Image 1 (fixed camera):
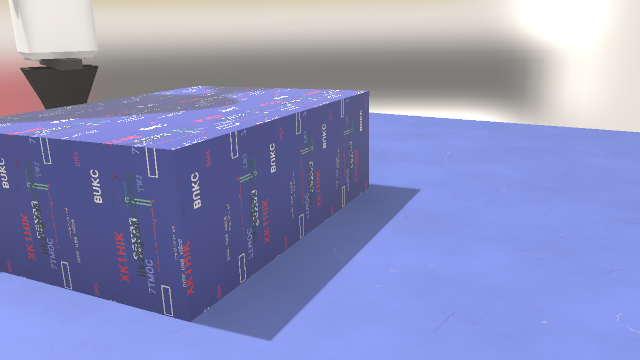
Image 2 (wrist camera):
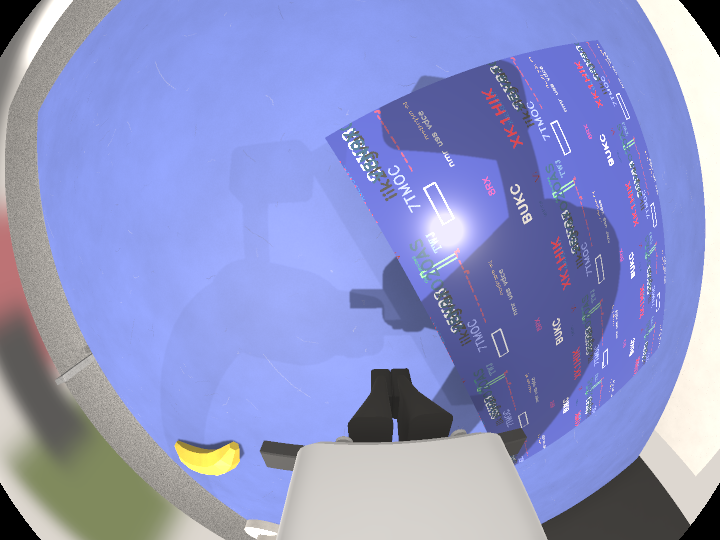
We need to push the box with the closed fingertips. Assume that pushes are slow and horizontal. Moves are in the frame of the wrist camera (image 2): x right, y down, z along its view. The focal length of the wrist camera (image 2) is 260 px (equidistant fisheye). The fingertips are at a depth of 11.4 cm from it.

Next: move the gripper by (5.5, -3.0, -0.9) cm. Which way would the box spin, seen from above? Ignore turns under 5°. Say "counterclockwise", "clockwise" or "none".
none

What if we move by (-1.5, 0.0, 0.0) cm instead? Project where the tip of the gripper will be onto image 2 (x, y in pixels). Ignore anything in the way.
(356, 380)

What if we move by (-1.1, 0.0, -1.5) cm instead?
(367, 395)

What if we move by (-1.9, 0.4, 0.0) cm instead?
(348, 388)

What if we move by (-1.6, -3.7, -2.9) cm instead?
(353, 314)

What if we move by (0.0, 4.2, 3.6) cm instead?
(381, 414)

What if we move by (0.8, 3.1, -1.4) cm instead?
(406, 449)
